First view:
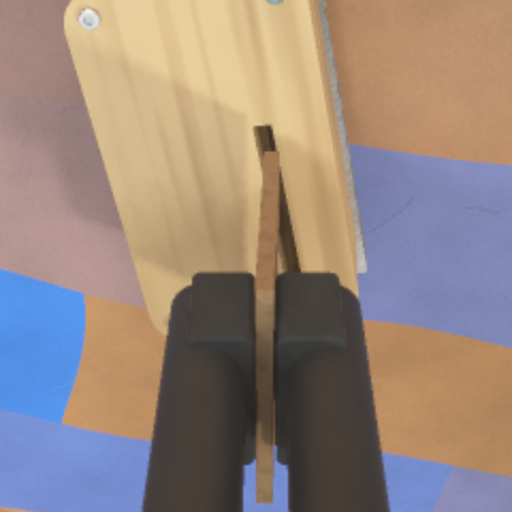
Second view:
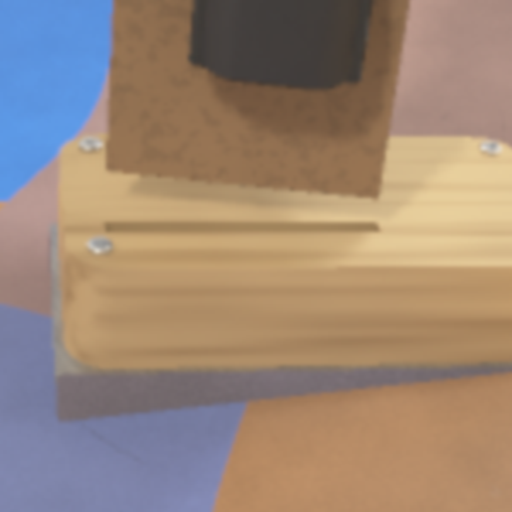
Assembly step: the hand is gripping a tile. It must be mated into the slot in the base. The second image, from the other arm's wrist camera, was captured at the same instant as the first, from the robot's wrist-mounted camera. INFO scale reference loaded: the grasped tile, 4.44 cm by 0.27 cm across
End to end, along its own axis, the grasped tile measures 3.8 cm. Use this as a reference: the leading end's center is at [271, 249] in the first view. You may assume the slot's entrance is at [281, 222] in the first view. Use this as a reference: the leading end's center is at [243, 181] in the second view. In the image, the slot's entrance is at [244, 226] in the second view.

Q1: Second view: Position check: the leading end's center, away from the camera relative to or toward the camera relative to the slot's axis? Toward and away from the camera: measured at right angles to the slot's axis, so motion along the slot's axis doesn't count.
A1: away
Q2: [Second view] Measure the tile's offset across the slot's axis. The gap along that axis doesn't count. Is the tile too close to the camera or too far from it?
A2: Too far
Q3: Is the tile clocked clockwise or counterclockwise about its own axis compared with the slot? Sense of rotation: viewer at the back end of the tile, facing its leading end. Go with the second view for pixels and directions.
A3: clockwise
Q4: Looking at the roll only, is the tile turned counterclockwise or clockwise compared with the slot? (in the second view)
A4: clockwise
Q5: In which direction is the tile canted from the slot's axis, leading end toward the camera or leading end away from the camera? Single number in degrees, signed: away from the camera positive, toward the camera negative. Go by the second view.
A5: 2
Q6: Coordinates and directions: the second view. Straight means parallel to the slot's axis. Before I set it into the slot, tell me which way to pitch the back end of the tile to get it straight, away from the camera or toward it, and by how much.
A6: Away from the camera by 2°
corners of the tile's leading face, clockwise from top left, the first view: [264, 150], [279, 150], [278, 338], [264, 338]
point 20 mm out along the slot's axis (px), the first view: [275, 291]
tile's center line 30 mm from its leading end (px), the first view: [266, 367]
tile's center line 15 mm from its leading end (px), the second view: [251, 99]
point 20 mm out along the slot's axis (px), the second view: [253, 117]
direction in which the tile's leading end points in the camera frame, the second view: [-0.11, 0.81, 0.57]
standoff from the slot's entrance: 7.5 mm
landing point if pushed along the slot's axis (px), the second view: [239, 221]
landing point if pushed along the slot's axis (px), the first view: [274, 225]
